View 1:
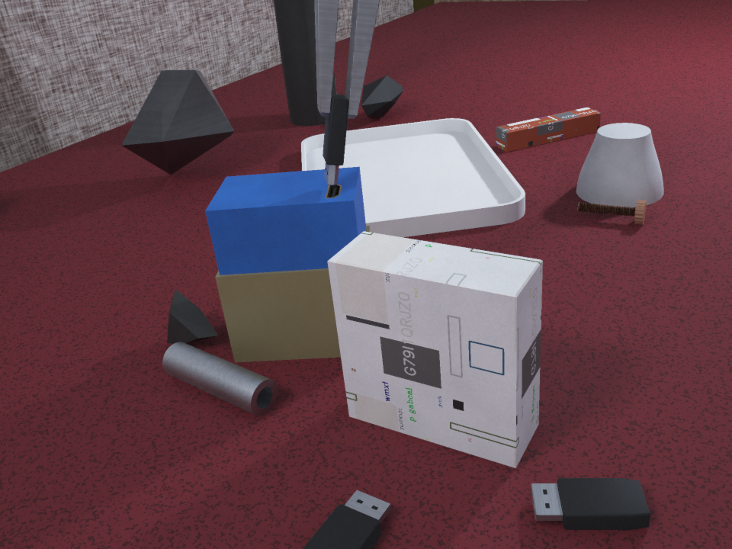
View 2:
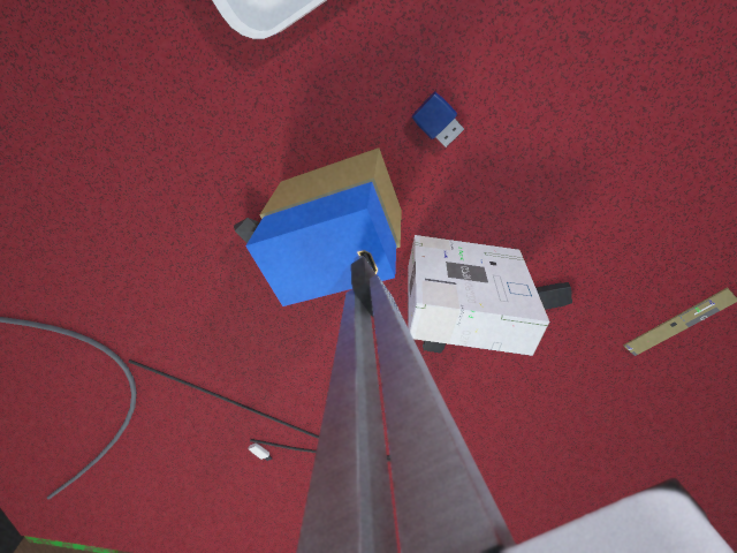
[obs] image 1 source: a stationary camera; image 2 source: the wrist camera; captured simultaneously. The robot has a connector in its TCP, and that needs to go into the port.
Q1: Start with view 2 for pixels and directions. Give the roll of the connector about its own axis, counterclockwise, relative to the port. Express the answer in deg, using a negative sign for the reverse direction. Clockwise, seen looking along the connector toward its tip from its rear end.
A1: 12
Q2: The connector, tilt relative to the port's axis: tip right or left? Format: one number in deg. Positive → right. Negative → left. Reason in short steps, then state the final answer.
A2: Tip at (365, 266)
30 mm back along its center line: (368, 293)
If it were straight, that would be at (360, 306)
The difference has a component of 7.0 px right
At about 2.36 px/mm, that's 7.0 / 2.36 = 3.0 mm
Its rear end leans asin(3.0 / 30) = 6° that way, so its tip points left
=> -6
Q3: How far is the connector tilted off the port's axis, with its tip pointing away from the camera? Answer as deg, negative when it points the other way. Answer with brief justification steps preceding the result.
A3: Tip at (365, 266)
30 mm back along its center line: (368, 293)
If it were straight, that would be at (360, 306)
The difference has a component of 12.1 px toward the camera
At about 1.84 px/mm, that's 12.1 / 1.84 = 6.6 mm
Its rear end leans asin(6.6 / 30) = 13° that way, so its tip points away from the camera
=> 13
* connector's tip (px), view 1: (331, 181)
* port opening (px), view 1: (333, 190)
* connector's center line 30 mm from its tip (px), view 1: (336, 111)
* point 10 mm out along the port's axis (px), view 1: (331, 169)
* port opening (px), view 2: (368, 263)
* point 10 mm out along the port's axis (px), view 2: (367, 274)
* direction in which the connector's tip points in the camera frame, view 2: [-0.05, -0.40, 0.92]
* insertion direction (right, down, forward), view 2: [0.08, -0.58, 0.81]
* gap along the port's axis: 4.1 mm
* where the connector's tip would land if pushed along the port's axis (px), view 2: (366, 262)
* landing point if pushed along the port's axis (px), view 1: (332, 190)
